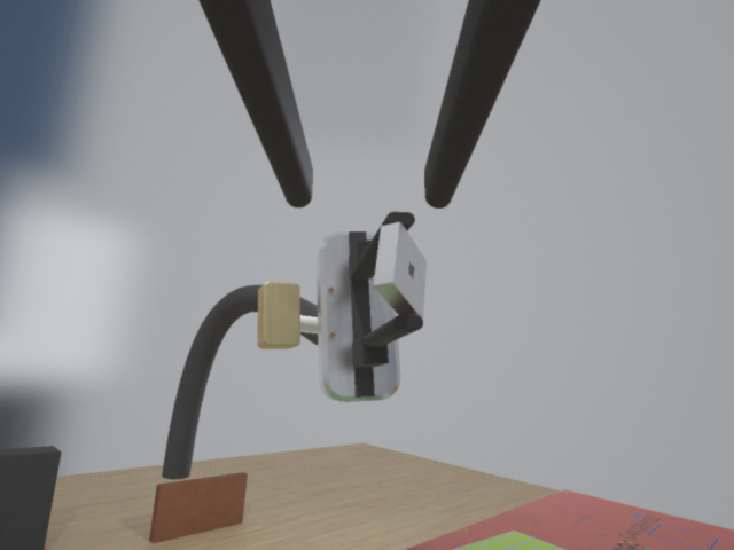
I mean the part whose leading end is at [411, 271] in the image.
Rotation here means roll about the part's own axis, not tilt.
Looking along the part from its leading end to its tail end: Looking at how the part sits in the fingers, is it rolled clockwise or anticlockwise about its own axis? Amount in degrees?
20° clockwise
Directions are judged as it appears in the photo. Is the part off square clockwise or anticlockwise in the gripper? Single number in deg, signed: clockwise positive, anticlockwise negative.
+20
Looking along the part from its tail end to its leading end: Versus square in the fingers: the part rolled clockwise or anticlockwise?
Anticlockwise
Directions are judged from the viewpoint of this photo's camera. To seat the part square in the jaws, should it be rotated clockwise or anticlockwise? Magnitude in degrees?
20° anticlockwise
